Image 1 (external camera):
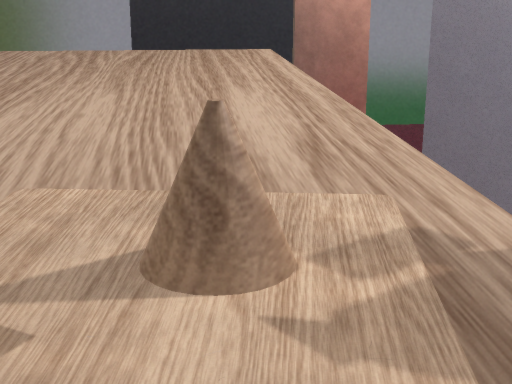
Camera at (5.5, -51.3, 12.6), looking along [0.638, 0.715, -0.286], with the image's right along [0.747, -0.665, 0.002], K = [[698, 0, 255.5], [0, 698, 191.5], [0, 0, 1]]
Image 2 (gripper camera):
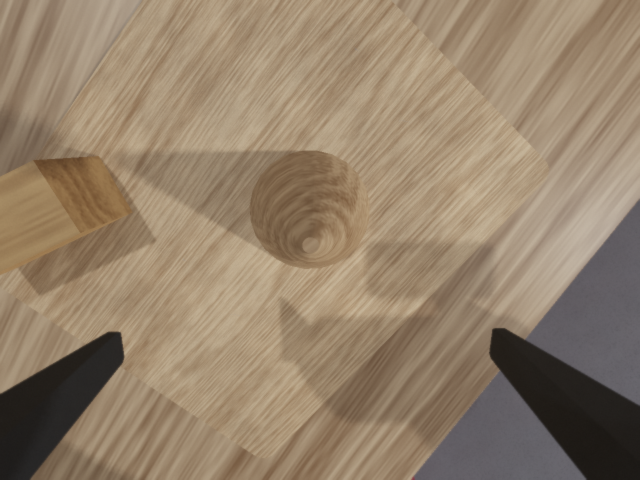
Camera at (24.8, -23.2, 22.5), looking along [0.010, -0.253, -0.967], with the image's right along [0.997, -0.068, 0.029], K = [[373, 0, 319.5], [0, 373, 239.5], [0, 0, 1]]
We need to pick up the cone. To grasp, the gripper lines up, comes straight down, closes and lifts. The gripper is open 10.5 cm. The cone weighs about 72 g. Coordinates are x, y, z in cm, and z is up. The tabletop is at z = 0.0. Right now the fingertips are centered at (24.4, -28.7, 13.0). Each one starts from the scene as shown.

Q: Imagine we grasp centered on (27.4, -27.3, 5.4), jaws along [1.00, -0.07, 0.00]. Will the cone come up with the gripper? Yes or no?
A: Yes

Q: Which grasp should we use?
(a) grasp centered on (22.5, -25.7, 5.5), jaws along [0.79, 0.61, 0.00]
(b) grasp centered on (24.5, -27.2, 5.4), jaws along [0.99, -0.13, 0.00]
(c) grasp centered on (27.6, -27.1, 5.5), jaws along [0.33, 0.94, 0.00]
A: (b)

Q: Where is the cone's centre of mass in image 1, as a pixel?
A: (217, 219)

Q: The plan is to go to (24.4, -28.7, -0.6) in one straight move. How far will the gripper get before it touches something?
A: About 13.0 cm

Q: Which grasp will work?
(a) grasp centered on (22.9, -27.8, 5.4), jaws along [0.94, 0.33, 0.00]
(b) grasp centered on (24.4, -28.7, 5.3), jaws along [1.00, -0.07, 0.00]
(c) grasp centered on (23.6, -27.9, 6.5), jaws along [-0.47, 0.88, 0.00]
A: (a)

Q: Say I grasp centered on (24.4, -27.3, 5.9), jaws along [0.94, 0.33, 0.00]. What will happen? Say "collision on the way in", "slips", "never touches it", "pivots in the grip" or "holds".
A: holds

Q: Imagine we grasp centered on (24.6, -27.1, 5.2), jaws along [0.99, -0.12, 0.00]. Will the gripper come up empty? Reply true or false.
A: false

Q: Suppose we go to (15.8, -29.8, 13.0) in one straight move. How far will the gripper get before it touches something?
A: All the way

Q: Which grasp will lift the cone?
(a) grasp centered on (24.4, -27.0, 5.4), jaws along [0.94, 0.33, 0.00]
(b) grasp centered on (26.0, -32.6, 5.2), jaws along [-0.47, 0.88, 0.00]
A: (a)

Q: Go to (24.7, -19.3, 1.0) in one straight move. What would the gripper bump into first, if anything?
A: Nothing
